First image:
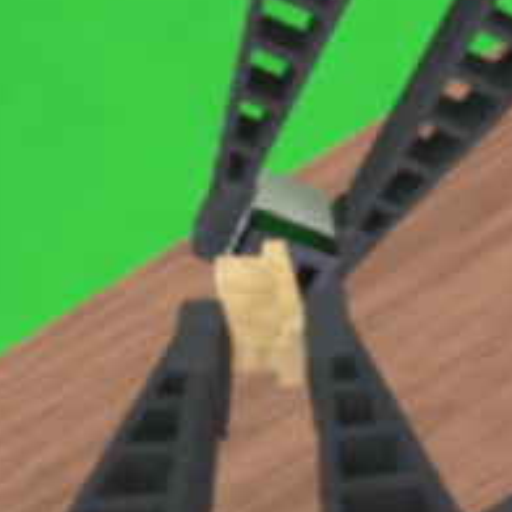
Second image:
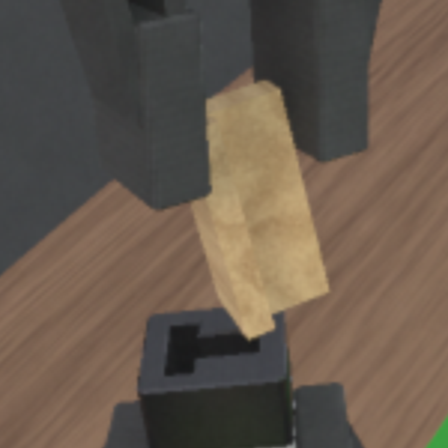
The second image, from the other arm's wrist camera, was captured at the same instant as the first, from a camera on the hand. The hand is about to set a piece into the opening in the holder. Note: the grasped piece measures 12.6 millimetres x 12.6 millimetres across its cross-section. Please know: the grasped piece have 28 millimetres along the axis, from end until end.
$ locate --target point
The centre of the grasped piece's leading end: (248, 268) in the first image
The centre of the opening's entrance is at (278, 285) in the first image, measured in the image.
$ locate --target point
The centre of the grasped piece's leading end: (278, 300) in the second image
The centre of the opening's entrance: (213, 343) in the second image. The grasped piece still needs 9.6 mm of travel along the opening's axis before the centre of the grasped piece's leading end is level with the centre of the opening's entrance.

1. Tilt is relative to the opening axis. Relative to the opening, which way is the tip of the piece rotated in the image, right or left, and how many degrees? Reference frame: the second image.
Right, 8 degrees
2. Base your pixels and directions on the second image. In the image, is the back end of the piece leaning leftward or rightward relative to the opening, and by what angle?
Leftward, 8°
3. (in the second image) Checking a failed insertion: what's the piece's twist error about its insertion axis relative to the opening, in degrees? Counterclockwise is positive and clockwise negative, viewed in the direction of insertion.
19°
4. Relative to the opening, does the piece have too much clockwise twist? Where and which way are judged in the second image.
No.
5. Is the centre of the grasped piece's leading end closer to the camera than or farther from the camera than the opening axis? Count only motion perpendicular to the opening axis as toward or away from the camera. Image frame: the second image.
closer
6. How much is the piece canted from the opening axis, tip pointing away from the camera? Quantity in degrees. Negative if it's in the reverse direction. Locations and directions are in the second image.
-2
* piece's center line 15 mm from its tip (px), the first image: (258, 314)
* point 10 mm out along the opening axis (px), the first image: (280, 311)
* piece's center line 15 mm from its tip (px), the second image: (249, 197)
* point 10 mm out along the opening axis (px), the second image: (203, 281)
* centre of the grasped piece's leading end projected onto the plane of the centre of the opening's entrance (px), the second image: (285, 362)
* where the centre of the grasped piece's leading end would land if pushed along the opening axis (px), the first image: (247, 244)
